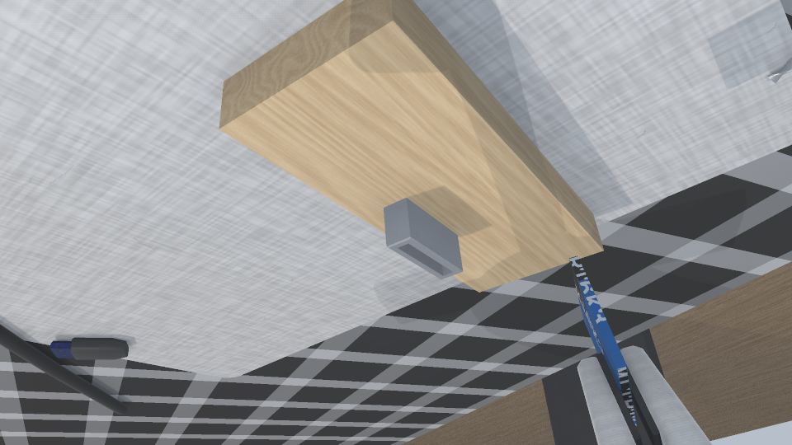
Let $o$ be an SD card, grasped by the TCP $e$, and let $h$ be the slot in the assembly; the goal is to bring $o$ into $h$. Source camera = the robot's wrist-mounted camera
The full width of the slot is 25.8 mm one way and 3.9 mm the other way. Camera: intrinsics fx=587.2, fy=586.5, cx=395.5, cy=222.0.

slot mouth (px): (426, 260)
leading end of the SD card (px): (580, 288)
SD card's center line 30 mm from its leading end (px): (624, 390)
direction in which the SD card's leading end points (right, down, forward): [-0.07, -0.64, 0.77]
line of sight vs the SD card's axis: 50.3°
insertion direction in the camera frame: [-0.08, -0.86, 0.51]

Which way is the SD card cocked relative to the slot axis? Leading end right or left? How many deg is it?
left, 3.9°

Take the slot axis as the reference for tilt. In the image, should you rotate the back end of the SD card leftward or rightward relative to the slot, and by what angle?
Leftward, 3.9°

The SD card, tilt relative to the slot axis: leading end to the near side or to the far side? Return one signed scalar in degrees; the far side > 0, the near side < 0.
18.9

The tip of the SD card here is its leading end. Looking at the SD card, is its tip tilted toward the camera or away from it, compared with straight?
away

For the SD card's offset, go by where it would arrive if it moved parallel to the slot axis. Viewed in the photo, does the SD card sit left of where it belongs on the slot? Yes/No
No

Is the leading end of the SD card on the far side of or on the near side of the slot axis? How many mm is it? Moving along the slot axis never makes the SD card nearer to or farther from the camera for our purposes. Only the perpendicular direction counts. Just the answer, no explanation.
near side, 16.4 mm

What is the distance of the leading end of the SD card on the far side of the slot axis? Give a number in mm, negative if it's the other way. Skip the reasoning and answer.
-16.4

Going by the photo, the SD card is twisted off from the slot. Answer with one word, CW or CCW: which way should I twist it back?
CCW

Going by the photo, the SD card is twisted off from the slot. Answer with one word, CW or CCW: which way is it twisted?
CW
